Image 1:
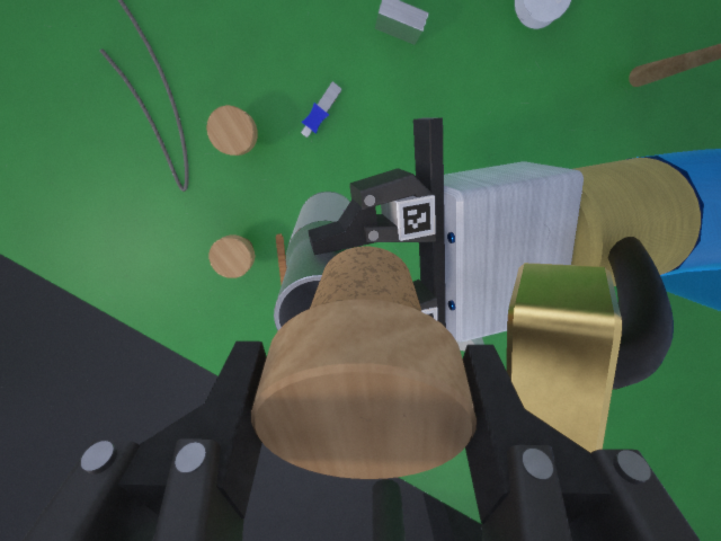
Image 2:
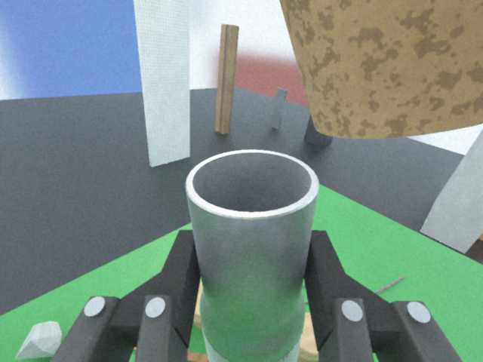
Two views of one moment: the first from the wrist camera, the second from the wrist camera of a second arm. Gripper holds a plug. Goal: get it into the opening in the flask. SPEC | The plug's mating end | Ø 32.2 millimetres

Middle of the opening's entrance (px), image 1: (321, 317)
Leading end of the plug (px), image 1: (366, 282)
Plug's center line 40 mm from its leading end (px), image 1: (363, 404)
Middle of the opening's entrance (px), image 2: (251, 175)
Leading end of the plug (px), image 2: (403, 108)
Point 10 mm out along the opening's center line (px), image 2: (251, 142)
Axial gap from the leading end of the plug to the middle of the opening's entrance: 2.27 cm
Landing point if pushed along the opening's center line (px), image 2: (367, 219)
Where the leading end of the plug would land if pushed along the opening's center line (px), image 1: (361, 255)

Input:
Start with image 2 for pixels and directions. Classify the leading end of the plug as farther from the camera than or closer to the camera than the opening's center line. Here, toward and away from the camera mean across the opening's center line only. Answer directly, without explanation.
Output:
Closer

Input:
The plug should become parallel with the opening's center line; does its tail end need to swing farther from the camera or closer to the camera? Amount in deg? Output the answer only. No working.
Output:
Closer, 3 deg

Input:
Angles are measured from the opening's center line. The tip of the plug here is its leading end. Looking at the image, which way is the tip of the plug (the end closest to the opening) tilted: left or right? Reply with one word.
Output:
right

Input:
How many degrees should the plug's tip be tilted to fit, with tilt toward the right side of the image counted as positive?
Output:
-15°

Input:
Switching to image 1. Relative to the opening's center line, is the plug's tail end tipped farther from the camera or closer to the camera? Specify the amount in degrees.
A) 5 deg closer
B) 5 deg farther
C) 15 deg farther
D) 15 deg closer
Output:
C
